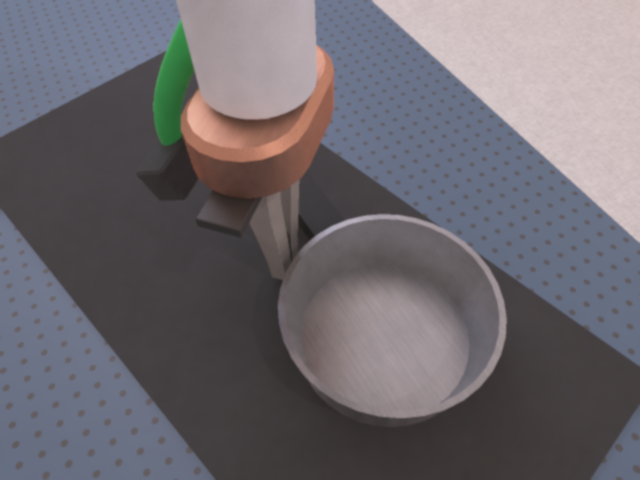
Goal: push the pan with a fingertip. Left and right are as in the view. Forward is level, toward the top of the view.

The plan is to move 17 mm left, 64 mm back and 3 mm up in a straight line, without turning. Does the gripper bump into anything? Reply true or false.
false
